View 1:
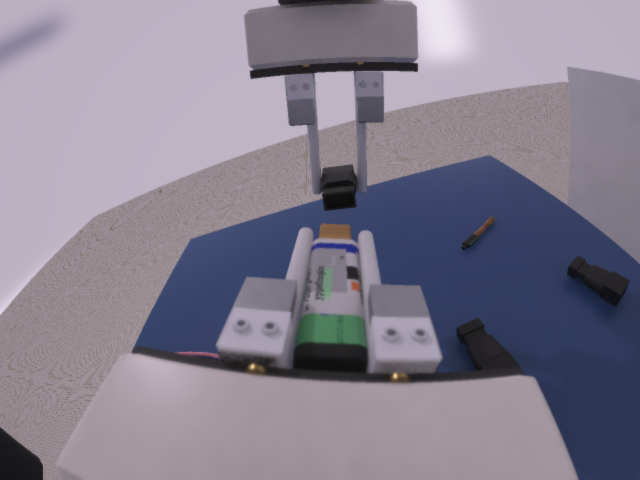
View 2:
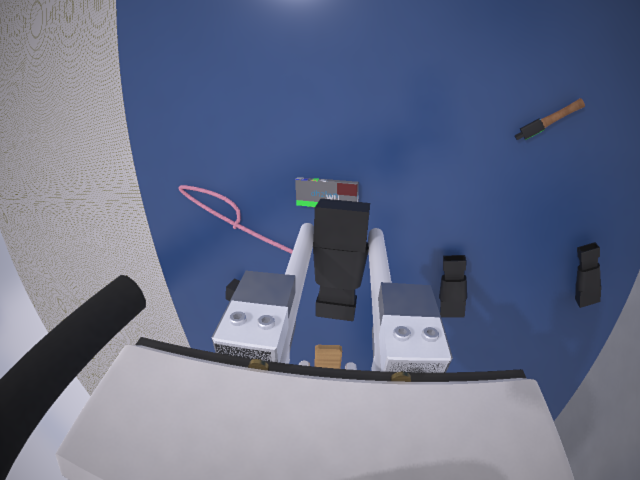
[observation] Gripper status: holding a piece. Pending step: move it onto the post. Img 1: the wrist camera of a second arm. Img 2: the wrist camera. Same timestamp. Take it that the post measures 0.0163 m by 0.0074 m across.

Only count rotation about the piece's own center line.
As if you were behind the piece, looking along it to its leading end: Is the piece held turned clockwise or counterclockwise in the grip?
clockwise
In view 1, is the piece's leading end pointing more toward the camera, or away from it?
toward
